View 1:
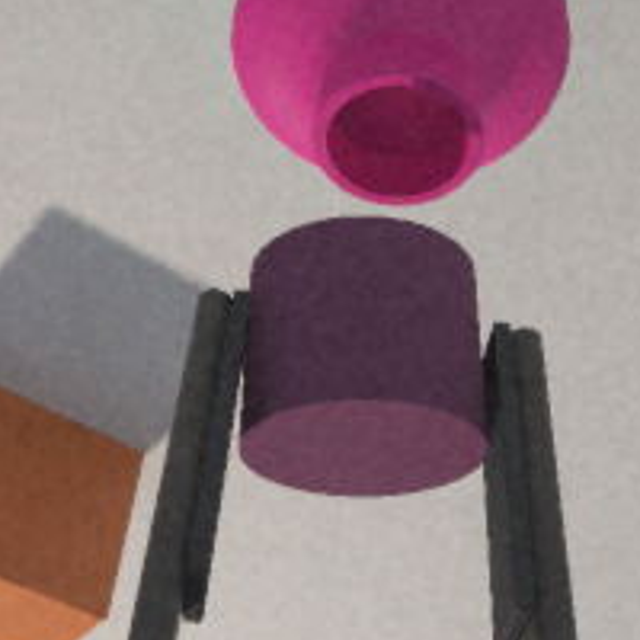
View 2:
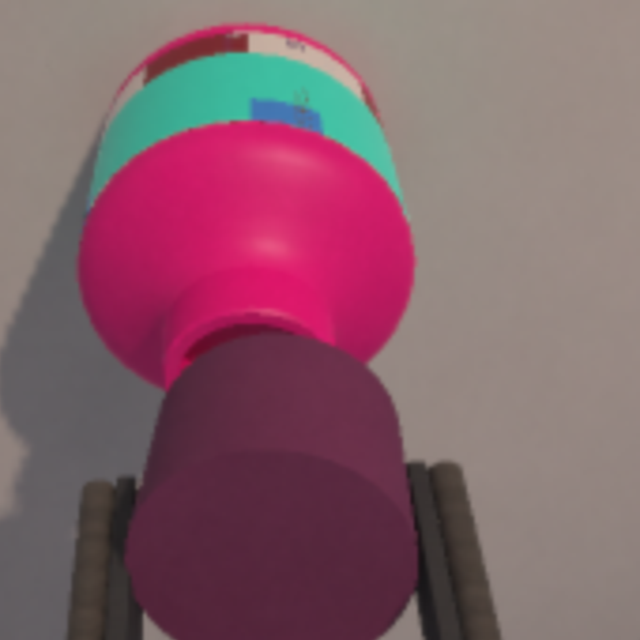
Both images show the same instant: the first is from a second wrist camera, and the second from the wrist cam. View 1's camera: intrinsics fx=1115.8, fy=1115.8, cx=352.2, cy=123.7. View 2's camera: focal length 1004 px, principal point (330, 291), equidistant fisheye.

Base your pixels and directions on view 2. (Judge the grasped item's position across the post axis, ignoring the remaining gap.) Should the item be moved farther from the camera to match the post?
Yes
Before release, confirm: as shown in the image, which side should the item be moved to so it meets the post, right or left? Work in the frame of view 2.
Left
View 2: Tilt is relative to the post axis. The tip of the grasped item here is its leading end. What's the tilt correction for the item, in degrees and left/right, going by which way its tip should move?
4° left
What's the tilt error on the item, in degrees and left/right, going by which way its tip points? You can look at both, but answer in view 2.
4° right
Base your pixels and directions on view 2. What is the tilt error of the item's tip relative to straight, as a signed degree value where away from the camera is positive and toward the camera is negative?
+14°
